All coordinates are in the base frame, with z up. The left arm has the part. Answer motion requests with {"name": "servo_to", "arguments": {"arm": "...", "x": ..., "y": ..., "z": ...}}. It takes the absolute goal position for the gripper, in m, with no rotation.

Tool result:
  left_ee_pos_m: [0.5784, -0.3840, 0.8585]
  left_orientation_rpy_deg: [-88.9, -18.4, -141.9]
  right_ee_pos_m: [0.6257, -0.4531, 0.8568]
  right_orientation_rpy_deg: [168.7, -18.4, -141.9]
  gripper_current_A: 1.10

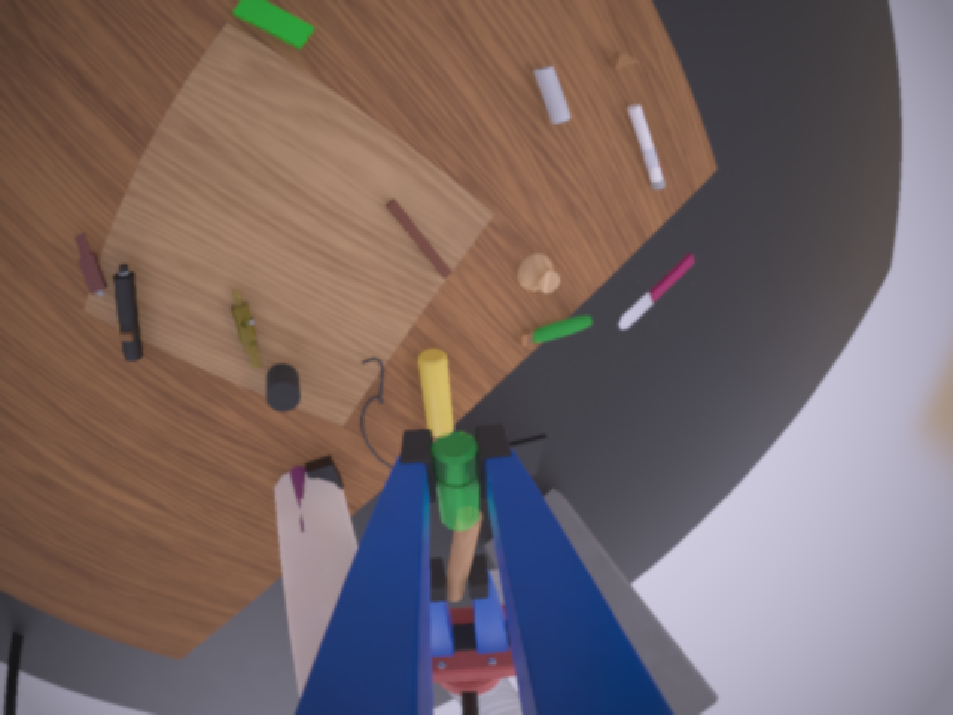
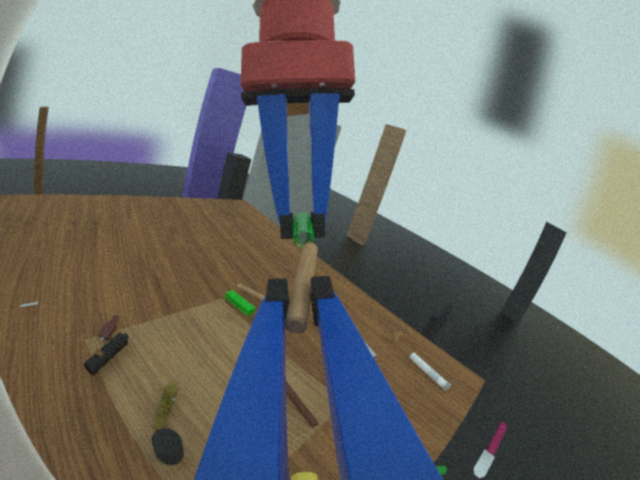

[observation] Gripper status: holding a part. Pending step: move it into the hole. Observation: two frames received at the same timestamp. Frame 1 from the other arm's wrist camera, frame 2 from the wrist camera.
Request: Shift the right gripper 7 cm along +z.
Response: {"name": "servo_to", "arguments": {"arm": "right", "x": 0.6257, "y": -0.4531, "z": 0.9268}}
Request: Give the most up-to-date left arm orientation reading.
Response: [-88.9, -18.4, -141.9]
